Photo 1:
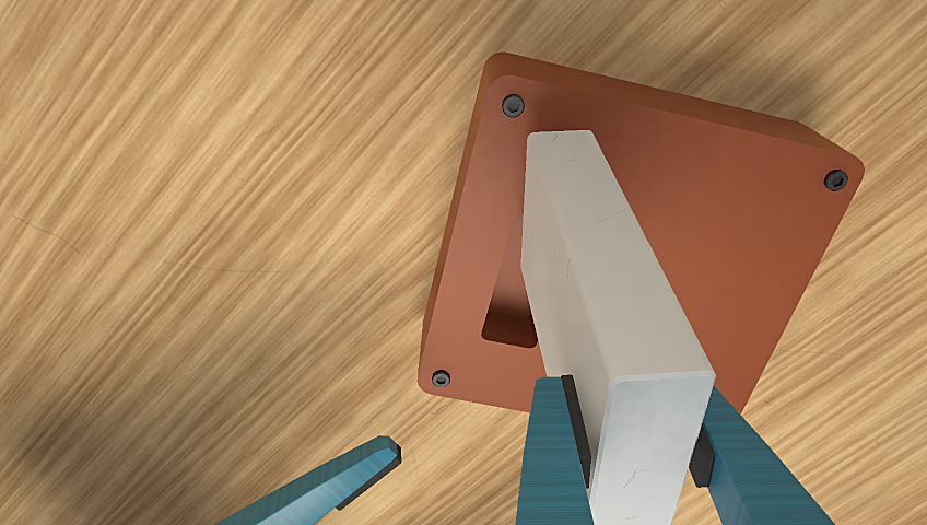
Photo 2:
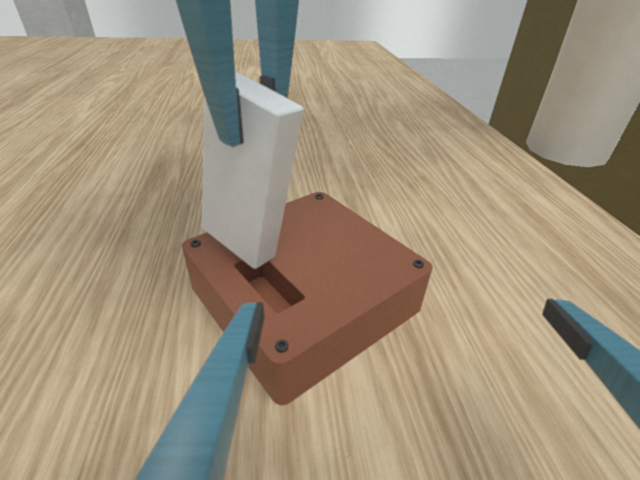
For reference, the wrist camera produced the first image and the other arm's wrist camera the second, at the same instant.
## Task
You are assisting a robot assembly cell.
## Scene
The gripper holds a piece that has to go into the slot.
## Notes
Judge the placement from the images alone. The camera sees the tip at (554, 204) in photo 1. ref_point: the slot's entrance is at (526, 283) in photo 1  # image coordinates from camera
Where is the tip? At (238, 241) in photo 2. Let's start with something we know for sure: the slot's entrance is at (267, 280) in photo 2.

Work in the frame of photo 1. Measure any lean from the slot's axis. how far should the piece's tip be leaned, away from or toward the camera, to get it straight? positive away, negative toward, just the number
+11°
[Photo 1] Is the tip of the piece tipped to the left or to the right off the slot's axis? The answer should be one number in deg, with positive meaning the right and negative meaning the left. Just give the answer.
-2
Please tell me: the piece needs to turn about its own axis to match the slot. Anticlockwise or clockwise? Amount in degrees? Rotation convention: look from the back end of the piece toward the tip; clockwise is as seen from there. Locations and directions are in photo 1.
clockwise, 14°
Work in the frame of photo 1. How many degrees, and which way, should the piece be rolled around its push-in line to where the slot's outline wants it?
14° clockwise.
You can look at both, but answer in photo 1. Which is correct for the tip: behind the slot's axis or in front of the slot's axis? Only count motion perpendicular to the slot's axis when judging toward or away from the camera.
in front
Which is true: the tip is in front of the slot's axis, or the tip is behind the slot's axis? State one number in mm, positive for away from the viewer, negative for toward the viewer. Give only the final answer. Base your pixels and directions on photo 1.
-19
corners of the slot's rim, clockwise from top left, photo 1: (516, 209), (576, 222), (534, 349), (479, 338)
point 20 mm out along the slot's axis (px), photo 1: (534, 332)
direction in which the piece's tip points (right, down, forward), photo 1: [-0.08, -0.60, 0.80]
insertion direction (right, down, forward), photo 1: [0.00, -0.45, 0.89]
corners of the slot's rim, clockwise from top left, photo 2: (232, 264), (260, 252), (306, 298), (276, 314)
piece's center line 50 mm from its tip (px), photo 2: (249, 127)
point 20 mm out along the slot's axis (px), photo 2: (265, 239)
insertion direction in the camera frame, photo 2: [-0.03, 0.79, 0.61]
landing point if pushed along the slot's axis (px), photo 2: (239, 252)
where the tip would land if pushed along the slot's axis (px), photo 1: (550, 193)
